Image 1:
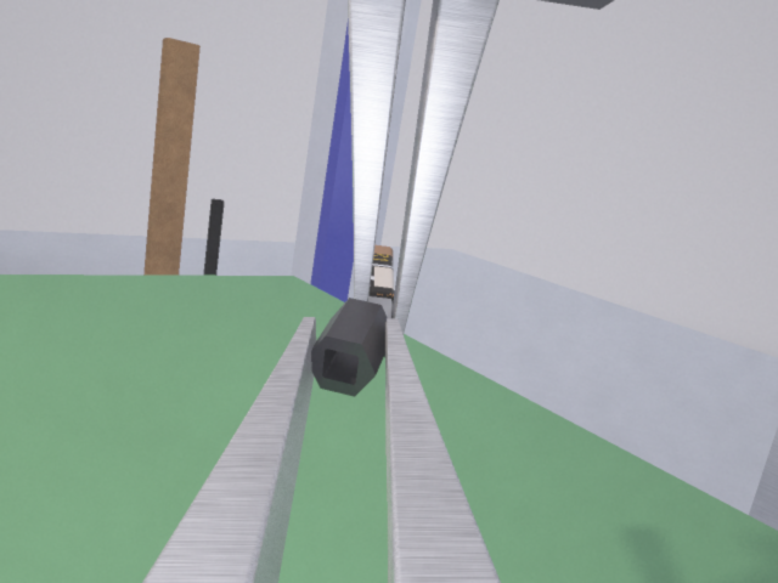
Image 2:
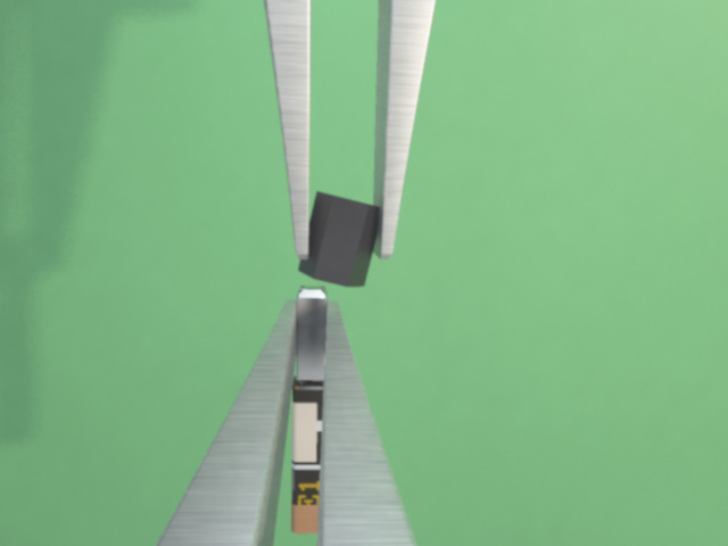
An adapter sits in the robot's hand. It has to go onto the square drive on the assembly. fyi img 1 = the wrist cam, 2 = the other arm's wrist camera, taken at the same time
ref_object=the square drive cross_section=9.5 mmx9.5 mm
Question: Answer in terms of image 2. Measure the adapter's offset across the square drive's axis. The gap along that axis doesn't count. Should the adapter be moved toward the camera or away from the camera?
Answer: away from the camera
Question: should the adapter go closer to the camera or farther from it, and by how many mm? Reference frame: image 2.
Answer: farther from the camera, 9.7 mm
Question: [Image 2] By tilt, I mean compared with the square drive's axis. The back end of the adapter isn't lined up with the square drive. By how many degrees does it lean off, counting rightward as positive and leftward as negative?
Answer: +13°
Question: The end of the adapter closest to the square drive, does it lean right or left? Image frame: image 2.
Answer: It leans left.
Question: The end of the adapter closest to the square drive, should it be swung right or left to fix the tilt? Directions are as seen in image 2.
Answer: It should be swung right.
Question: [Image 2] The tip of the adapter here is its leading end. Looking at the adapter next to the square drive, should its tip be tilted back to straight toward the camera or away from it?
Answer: Its tip should be tilted back away from the camera.
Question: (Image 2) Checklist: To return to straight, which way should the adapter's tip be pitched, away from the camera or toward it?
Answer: The tip should be pitched 4° away from the camera.
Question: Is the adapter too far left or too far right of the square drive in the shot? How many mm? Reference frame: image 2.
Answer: Right, 5.7 mm
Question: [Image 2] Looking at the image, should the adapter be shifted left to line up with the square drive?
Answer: Yes
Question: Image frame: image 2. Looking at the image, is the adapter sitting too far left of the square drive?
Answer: No
